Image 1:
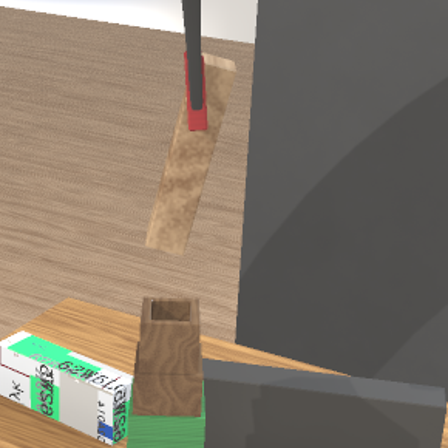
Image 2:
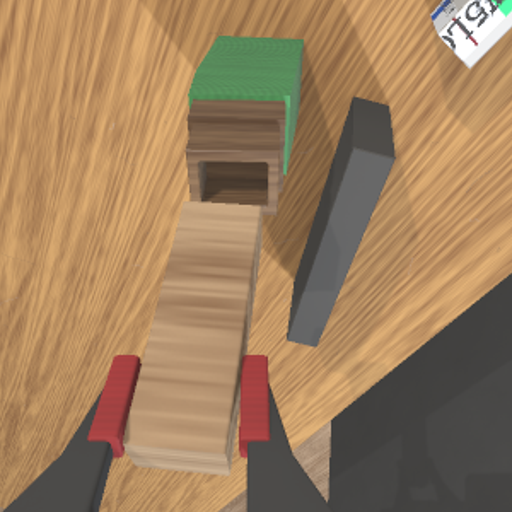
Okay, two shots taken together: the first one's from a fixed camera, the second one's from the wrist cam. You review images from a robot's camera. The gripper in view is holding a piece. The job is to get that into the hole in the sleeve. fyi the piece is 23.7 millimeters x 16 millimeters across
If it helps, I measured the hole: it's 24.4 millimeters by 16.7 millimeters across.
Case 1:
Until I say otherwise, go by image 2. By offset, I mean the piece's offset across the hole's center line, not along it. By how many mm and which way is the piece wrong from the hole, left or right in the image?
1.4 mm left
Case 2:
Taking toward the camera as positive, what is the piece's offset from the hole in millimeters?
3.1 mm
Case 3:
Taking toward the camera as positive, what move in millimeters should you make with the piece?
-3.1 mm
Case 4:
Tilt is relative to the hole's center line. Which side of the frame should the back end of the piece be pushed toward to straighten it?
Right
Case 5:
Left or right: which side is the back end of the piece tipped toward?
Left
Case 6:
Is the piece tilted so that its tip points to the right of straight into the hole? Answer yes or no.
yes
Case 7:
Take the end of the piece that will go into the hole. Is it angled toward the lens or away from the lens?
Toward the lens
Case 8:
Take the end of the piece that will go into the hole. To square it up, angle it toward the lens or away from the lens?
Away from the lens
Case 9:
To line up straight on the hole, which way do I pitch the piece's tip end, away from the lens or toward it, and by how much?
Away from the lens, 13°
